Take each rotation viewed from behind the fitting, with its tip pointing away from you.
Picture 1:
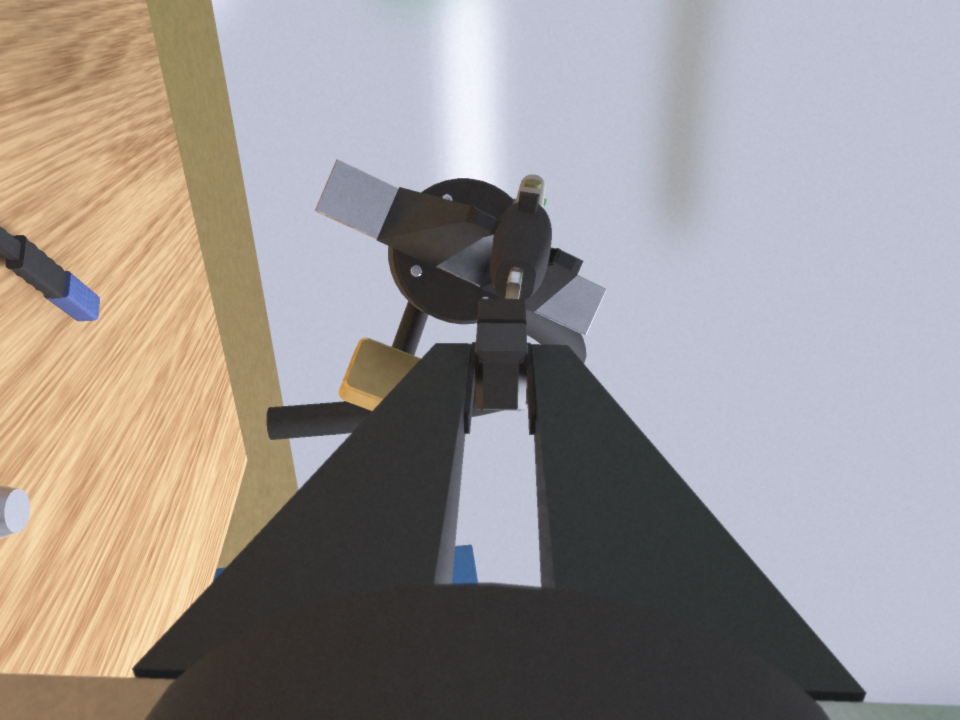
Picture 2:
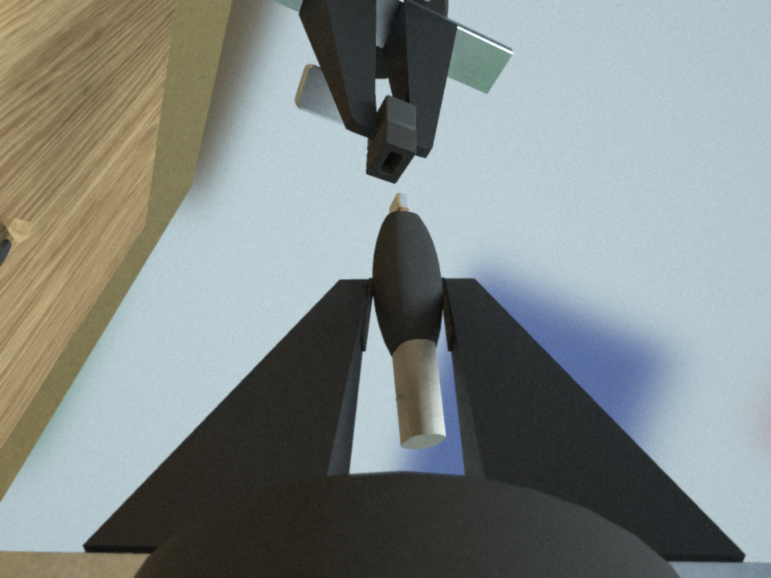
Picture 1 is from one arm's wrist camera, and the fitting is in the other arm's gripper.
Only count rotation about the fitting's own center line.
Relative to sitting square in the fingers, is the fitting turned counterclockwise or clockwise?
clockwise
